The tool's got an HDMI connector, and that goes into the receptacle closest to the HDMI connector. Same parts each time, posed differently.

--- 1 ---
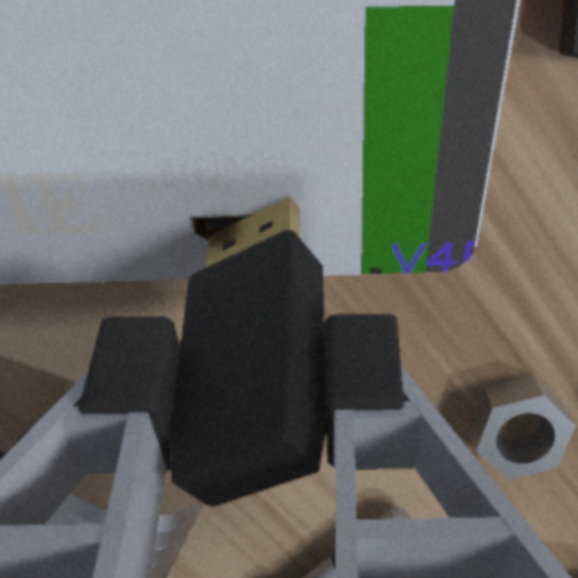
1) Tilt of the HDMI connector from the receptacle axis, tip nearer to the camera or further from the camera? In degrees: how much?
nearer, 0.5°

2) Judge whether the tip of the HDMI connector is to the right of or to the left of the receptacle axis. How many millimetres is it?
right, 2 mm

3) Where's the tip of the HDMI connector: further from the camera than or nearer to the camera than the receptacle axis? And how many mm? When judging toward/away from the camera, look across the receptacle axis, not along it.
nearer, 1 mm

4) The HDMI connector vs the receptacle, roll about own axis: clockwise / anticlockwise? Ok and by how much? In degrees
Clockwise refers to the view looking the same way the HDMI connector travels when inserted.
anticlockwise, 29.7°
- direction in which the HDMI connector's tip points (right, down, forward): [-0.04, -0.79, 0.61]

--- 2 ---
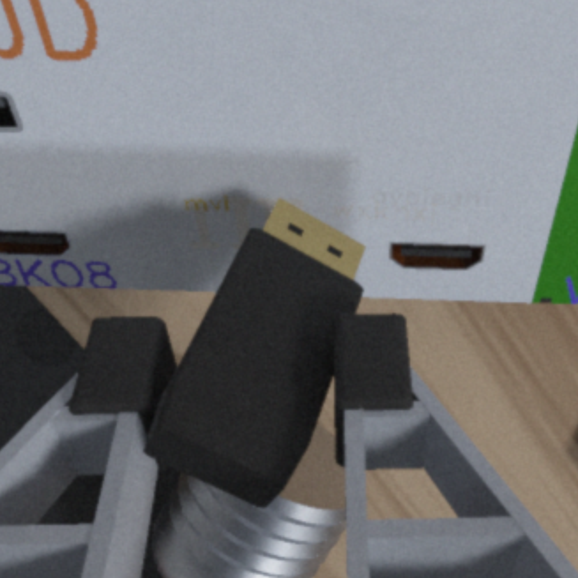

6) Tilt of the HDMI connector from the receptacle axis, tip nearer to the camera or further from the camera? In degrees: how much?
nearer, 0.8°

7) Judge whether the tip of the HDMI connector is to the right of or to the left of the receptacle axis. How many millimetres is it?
left, 18 mm

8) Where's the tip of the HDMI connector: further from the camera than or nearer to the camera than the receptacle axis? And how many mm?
nearer, 11 mm

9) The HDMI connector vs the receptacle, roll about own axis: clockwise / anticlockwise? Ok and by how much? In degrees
clockwise, 26.2°
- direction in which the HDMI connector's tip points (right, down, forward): [0.25, -0.76, 0.60]

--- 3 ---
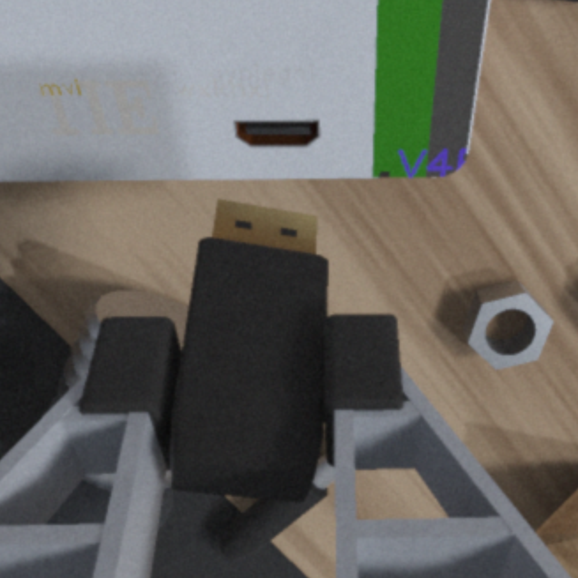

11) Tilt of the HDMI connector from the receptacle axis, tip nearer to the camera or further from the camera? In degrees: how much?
nearer, 5.1°

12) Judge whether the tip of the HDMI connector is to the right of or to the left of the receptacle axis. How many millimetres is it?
left, 1 mm

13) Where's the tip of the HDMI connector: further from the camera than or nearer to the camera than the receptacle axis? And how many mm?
nearer, 8 mm

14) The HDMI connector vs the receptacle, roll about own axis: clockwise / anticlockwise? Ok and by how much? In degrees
clockwise, 13.1°
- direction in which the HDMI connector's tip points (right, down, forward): [0.00, -0.84, 0.55]

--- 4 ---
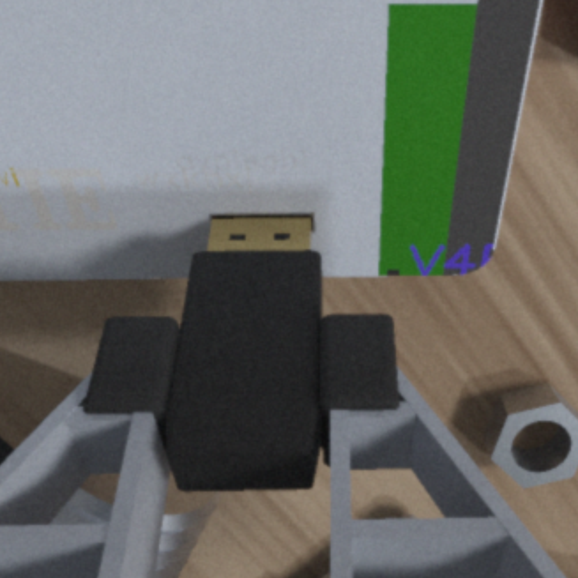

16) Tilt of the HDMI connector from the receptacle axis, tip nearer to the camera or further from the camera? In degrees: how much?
0.0°

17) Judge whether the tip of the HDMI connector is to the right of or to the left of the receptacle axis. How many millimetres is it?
0 mm

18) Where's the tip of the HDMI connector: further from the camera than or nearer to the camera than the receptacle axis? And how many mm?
0 mm

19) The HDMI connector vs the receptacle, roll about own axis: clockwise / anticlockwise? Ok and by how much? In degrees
0.0°
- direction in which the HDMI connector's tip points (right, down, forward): [-0.02, -0.77, 0.63]

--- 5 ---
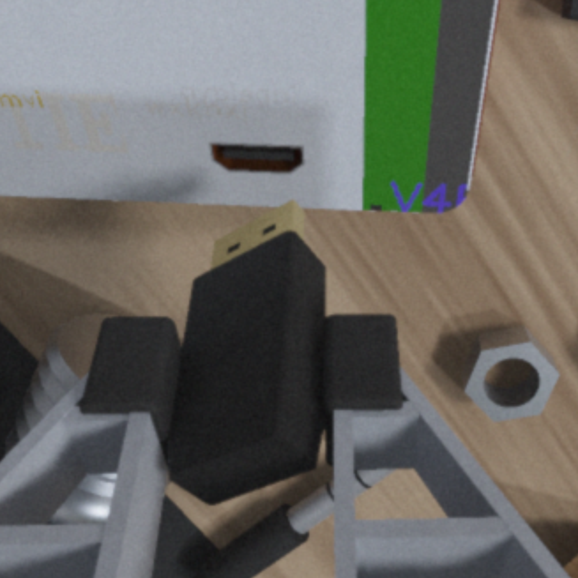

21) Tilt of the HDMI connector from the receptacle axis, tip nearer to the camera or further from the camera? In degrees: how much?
further, 2.7°

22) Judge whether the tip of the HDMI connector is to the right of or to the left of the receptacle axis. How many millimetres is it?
right, 3 mm

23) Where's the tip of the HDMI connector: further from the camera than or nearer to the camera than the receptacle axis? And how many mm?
nearer, 2 mm

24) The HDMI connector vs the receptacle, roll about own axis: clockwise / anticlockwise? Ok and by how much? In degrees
anticlockwise, 31.7°
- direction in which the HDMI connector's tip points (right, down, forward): [-0.02, -0.77, 0.63]

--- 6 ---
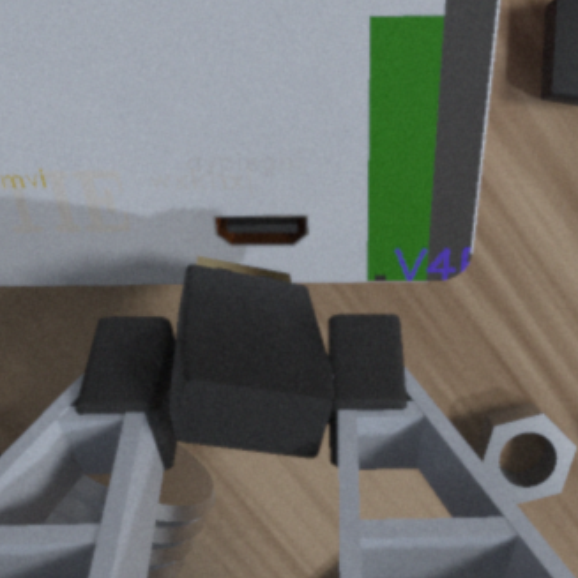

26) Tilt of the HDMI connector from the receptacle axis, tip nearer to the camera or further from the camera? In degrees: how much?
further, 11.2°

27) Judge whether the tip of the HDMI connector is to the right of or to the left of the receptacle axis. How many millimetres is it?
left, 2 mm

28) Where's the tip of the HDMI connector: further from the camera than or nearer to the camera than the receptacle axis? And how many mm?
further, 3 mm

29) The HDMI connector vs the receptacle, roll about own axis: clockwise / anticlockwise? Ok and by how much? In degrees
clockwise, 15.9°
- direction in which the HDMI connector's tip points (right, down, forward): [-0.16, -0.48, 0.86]

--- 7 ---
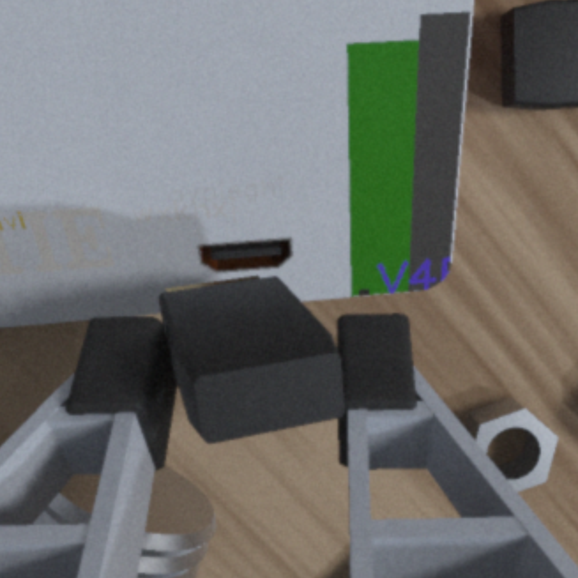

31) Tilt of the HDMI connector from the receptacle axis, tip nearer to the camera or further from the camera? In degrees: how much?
further, 18.0°

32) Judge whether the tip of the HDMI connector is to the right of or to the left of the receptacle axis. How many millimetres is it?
left, 5 mm

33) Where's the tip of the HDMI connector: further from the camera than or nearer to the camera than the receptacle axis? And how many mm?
further, 1 mm

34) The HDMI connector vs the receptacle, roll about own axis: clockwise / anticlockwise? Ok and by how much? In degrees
clockwise, 0.8°
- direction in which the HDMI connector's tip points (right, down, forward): [-0.31, -0.36, 0.88]
